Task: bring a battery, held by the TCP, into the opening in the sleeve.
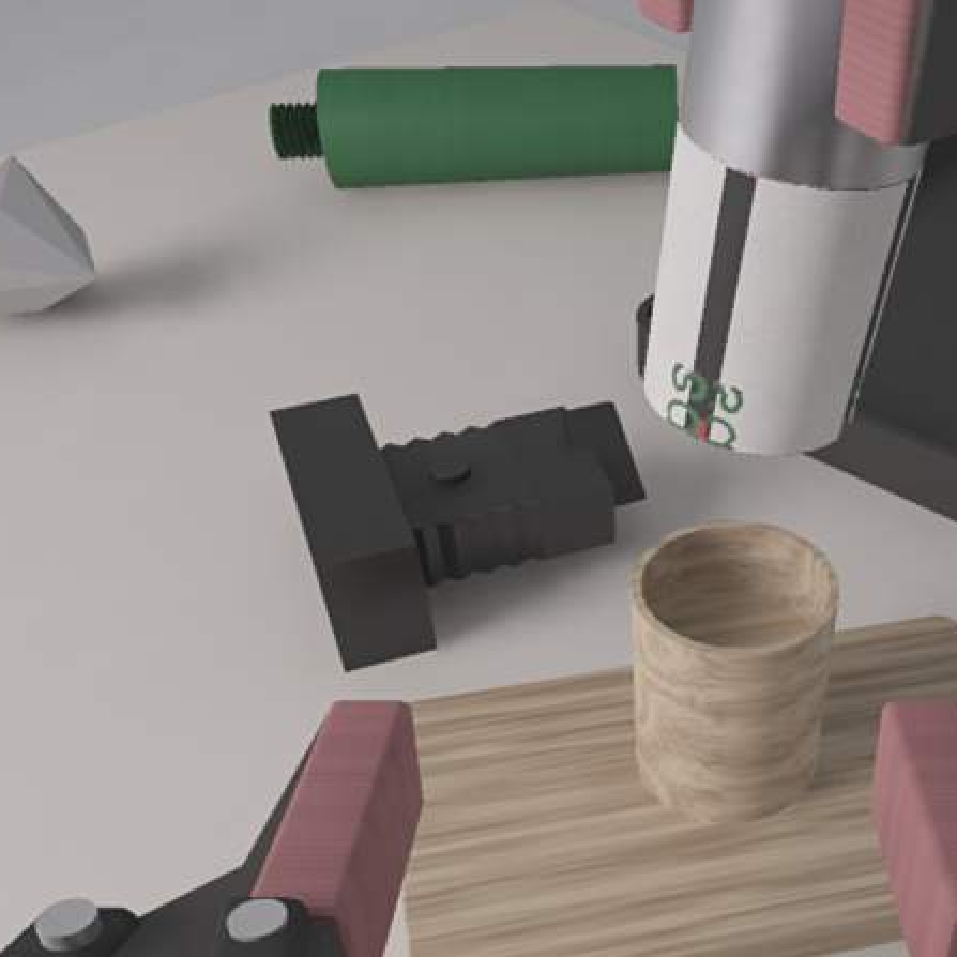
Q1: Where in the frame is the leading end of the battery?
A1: (747, 397)

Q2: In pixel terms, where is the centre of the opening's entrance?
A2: (734, 583)

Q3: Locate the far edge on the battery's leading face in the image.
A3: (750, 346)

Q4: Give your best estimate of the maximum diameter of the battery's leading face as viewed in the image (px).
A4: 210 px

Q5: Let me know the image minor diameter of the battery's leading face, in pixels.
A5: 108 px

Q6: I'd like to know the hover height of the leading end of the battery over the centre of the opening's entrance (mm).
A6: 31 mm

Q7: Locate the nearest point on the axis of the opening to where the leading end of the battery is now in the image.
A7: (744, 388)

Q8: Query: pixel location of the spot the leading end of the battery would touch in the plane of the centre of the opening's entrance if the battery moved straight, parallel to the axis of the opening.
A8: (737, 593)

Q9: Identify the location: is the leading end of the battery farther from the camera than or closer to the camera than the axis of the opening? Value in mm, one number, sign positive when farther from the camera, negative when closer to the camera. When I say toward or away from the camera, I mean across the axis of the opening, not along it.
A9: -2

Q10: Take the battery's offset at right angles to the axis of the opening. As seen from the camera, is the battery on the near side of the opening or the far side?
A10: near

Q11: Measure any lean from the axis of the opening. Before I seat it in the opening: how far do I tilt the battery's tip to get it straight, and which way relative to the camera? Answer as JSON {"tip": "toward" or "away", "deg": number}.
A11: {"tip": "away", "deg": 2}

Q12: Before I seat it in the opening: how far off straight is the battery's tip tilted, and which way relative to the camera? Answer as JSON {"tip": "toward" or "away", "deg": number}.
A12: {"tip": "toward", "deg": 2}
